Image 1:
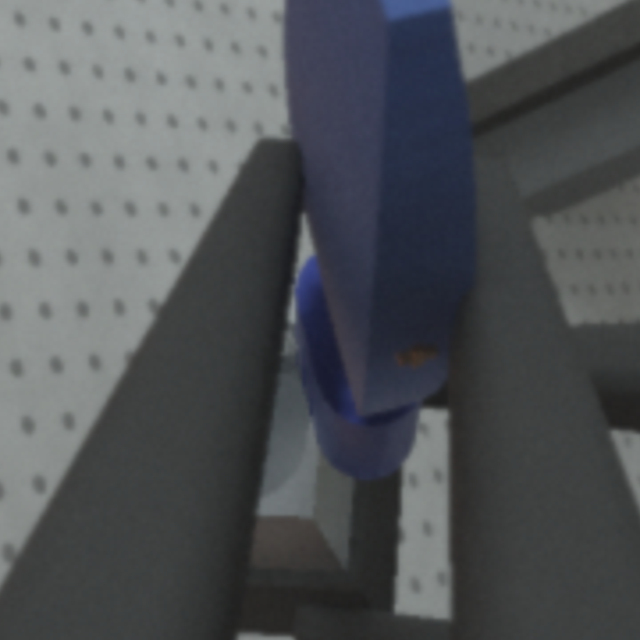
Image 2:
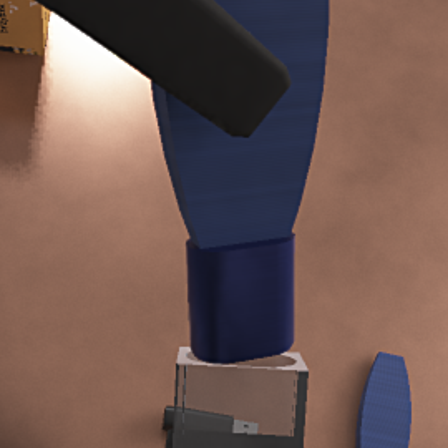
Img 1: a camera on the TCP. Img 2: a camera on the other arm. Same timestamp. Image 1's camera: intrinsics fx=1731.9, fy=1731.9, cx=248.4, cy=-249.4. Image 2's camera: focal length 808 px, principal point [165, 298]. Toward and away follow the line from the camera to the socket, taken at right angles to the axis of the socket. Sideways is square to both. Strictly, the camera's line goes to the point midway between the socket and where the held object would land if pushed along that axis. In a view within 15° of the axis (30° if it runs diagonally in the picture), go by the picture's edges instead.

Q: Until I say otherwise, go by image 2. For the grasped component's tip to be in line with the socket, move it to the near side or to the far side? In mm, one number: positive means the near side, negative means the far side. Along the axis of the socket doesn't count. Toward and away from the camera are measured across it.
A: -11.4
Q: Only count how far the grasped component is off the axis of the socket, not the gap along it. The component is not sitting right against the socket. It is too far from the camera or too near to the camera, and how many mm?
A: Too near to the camera, by 11.4 mm.
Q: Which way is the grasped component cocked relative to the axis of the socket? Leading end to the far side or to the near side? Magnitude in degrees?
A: 14° to the far side
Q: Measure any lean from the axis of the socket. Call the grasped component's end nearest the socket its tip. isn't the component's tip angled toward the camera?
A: no
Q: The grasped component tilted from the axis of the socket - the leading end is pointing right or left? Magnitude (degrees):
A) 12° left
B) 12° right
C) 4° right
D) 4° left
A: C
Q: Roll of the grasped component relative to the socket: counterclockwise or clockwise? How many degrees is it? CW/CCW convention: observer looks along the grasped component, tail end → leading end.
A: 20° counterclockwise
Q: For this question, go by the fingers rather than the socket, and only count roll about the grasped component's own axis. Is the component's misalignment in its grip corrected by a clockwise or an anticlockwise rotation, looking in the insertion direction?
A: Clockwise
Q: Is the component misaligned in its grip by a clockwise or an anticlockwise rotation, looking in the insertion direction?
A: Anticlockwise
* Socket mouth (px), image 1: [252, 403]
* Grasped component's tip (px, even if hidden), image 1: [355, 392]
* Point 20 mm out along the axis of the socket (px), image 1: [199, 316]
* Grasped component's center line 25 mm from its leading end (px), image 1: [362, 301]
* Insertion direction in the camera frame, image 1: [0.25, 0.67, 0.70]
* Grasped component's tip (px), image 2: [242, 347]
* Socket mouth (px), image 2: [240, 358]
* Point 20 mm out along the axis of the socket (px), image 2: [247, 240]
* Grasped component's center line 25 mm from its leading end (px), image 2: [239, 190]
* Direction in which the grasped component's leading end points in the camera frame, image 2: [0.05, 0.93, 0.36]
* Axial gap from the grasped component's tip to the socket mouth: 4.0 mm
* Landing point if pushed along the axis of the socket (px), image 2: [241, 373]
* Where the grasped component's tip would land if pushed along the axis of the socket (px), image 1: [363, 409]
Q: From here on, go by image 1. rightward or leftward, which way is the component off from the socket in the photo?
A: rightward
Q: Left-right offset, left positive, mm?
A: -9.3 mm
